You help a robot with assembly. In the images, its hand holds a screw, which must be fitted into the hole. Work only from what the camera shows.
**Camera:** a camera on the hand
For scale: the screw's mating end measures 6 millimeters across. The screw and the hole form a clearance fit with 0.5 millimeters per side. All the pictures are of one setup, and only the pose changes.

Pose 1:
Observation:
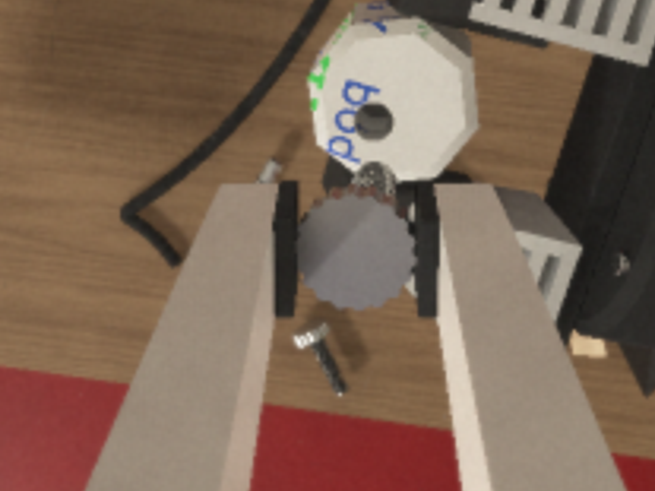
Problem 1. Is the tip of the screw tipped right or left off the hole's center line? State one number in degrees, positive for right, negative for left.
2
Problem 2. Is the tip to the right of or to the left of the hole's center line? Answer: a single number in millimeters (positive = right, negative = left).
3
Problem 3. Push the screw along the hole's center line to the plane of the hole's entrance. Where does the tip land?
[389, 94]
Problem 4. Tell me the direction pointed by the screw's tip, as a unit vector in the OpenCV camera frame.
[0.10, -0.33, 0.94]

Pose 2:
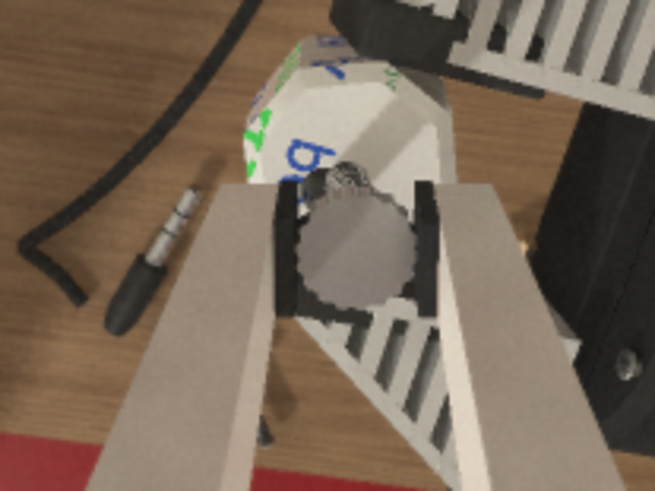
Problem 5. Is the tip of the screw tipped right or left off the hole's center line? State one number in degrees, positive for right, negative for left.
-3
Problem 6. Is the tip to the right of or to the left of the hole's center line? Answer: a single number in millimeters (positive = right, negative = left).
3
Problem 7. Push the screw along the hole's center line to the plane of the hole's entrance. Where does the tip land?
[346, 180]
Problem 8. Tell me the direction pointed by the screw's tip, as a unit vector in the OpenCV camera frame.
[-0.04, -0.33, 0.94]

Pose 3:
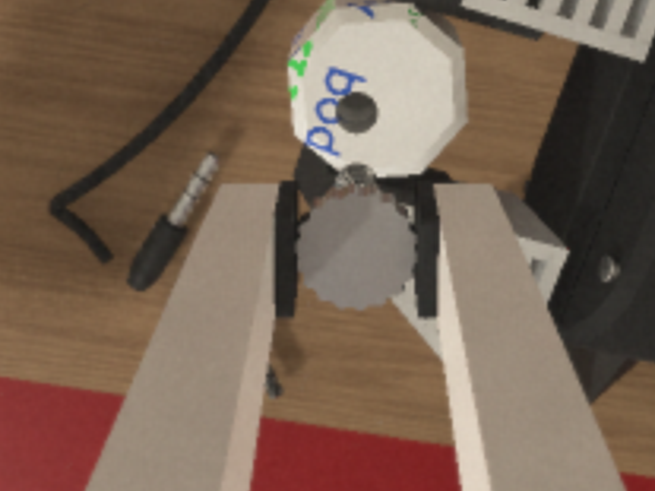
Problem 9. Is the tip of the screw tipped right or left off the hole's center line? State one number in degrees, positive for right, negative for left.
0
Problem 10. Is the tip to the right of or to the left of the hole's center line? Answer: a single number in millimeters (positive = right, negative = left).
0
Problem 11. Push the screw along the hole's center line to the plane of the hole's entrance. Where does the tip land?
[356, 115]
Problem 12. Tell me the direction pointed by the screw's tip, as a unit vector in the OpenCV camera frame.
[0.01, -0.32, 0.95]

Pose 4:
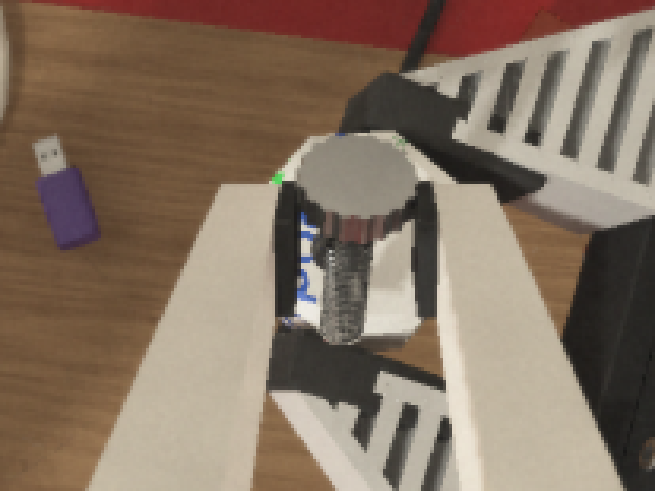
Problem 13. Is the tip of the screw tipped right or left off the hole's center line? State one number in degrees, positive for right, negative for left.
-2
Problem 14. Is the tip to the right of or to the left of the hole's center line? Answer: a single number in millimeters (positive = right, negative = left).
1
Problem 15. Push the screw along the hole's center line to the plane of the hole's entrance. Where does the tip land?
[340, 333]
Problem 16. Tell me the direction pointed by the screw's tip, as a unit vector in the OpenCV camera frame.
[-0.07, 0.69, 0.72]

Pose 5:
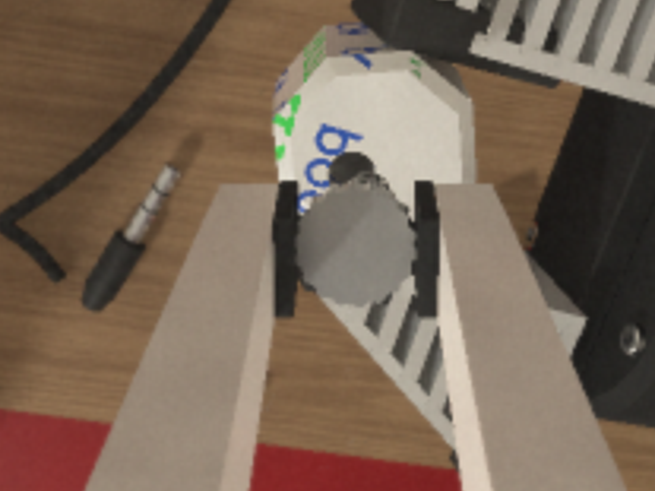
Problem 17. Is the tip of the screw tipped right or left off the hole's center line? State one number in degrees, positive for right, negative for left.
5
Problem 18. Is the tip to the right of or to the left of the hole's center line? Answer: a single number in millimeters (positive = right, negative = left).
2
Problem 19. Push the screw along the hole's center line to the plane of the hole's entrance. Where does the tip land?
[364, 169]
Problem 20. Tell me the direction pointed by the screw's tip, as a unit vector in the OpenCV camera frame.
[0.07, -0.26, 0.96]

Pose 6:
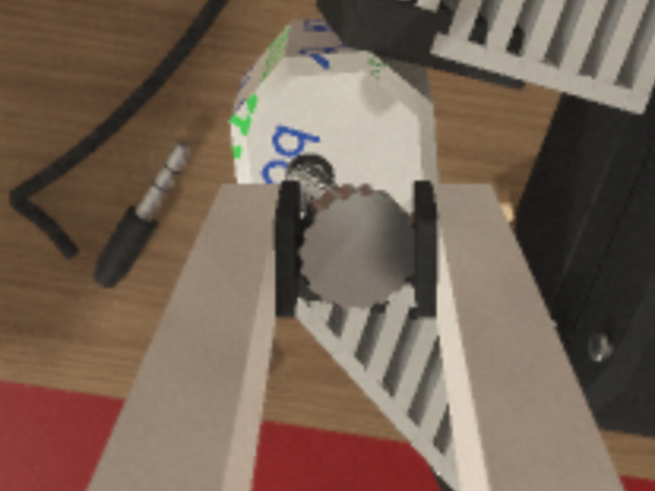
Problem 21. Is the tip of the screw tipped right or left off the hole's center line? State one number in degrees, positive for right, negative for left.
-14
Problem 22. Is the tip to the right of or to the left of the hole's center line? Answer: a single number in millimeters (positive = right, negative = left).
0
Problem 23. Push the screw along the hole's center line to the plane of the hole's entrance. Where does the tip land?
[309, 166]
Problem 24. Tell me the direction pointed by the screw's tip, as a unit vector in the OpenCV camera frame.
[-0.24, -0.31, 0.92]

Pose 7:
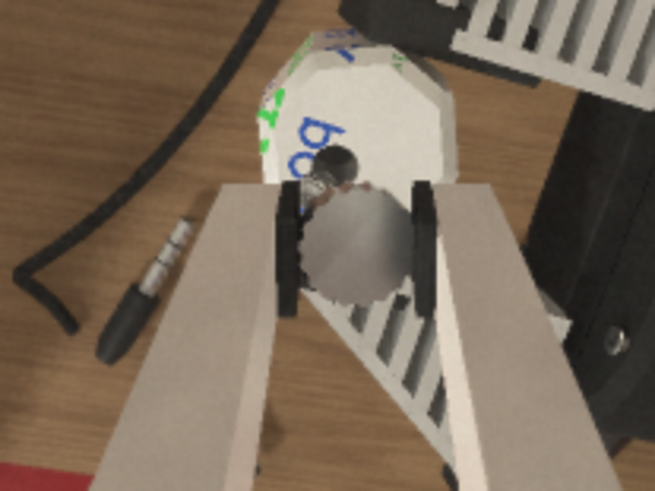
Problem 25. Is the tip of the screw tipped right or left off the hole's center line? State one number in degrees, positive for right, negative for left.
-11
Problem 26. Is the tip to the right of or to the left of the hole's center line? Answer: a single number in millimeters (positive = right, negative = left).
-2
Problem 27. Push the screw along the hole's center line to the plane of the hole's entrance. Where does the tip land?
[317, 167]
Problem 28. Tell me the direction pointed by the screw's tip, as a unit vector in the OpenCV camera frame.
[-0.20, -0.26, 0.94]
